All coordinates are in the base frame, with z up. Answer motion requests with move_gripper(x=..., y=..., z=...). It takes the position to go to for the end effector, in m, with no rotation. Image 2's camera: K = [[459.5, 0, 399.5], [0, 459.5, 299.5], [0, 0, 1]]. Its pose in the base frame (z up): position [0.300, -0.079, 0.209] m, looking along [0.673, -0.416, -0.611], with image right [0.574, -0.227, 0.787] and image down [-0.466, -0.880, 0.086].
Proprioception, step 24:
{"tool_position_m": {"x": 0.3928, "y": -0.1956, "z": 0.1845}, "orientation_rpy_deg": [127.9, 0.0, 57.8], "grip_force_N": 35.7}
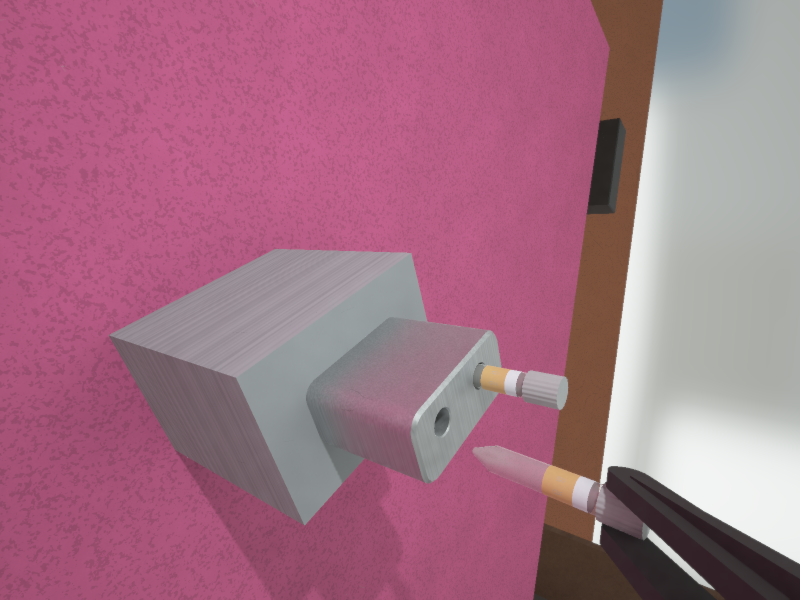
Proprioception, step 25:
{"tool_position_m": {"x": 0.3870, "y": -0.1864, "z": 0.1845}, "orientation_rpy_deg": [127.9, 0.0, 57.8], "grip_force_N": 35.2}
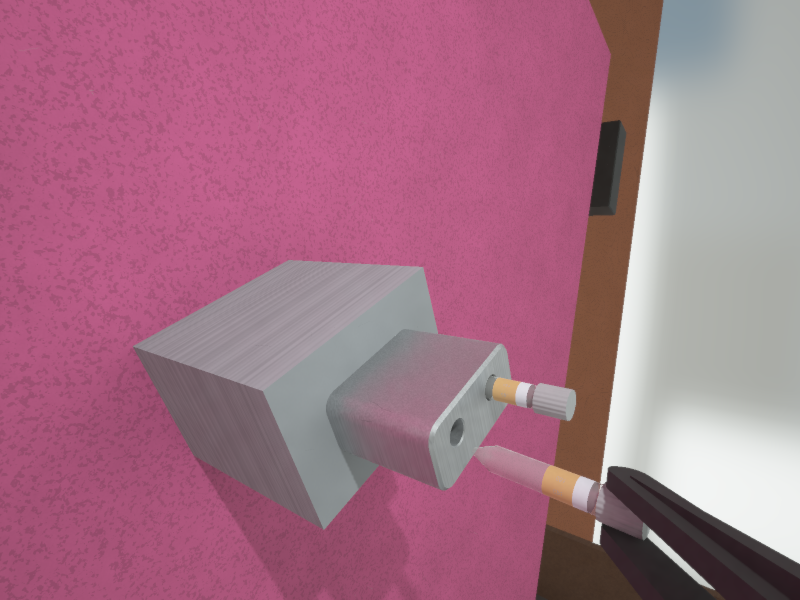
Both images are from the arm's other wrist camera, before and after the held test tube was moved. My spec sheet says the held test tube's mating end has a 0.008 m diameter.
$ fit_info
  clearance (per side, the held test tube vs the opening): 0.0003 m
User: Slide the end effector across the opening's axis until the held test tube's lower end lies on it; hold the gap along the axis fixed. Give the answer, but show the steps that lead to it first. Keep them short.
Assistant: Now at {"x": 0.3870, "y": -0.1864, "z": 0.1845}
Move by {"x": 0.0012, "y": 0.0043, "z": 0.0000}
x: 0.3870 + 0.0012 = 0.3882
y: -0.1864 + 0.0043 = -0.1821
z: 0.1845 + 0.0000 = 0.1845
Final answer: move_gripper(x=0.3882, y=-0.1821, z=0.1845)
